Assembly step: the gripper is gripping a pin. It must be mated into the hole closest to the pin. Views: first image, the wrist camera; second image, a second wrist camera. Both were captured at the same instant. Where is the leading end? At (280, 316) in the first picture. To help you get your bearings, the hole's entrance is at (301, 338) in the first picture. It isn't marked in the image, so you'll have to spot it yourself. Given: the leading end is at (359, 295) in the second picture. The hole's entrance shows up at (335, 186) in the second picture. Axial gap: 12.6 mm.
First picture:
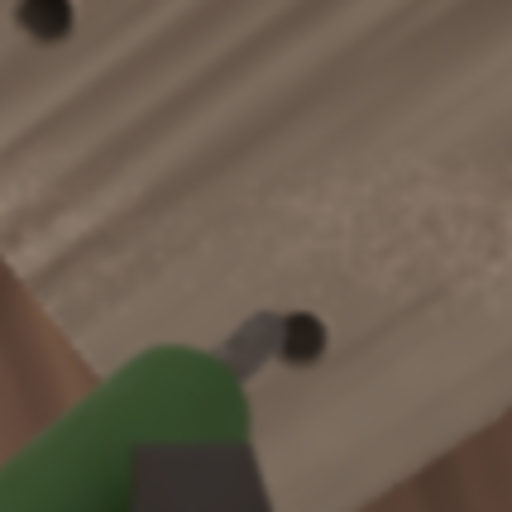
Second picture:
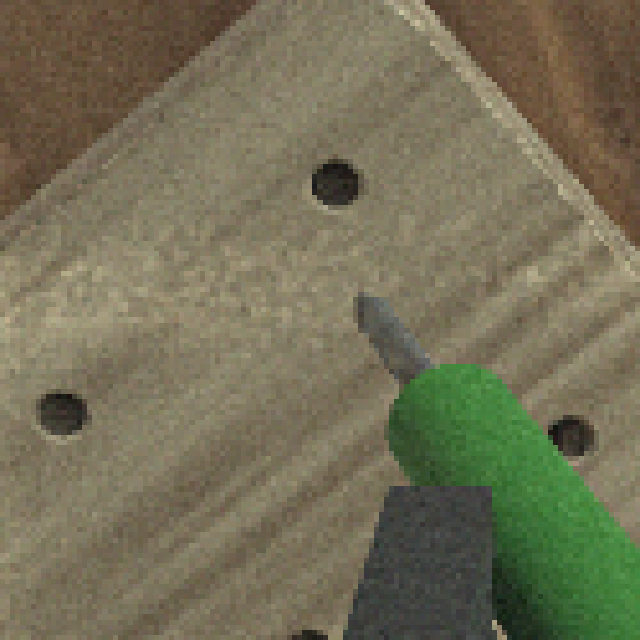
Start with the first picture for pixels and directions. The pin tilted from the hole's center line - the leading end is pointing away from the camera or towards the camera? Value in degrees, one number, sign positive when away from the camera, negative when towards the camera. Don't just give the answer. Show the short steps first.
Leading end at (280, 316)
30 mm back along its center line: (154, 440)
If it were straight, that would be at (276, 475)
The difference has a component of 27.0 px towards the camera
At about 16.65 px/mm, that's 27.0 / 16.65 = 1.6 mm
Its back end leans asin(1.6 / 30) = 3° that way, so its leading end points away from the camera
So: +3

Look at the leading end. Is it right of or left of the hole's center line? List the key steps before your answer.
Leading end at (280, 316), hole at (301, 338)
Gap along the axis ≈ 12.6 mm
Pushed straight in, it lands at (282, 266)
Its miss has a component of 20.3 px left
Scale that way ≈ 13.5 px/mm
Offset = 20.3 / 13.5 = 1.5 mm
So: left

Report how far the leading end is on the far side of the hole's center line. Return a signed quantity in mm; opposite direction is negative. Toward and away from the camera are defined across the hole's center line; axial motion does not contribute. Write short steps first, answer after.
The first picture: leading end at (280, 316), hole at (301, 338)
The second picture: leading end at (359, 295), hole at (335, 186)
Let g be the gap along the axis, d the offset away from the first picture's camera, and s the offset to the right in the first picture
s ≈ -1.5 mm
In the first picture it looks -1.5 mm out along the axis: 0.31 g + 0.95 d + 0.01 s = -1.5
In the second picture it looks 8.5 mm out along the axis: 0.26 g - 0.96 d + 0.08 s = 8.5
Solving: g = 12.4 mm, d = -5.6 mm
So: -5.6
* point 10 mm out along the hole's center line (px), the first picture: (301, 382)
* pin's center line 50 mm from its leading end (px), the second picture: (577, 599)
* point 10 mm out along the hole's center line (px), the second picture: (335, 219)
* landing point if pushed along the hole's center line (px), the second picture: (358, 249)
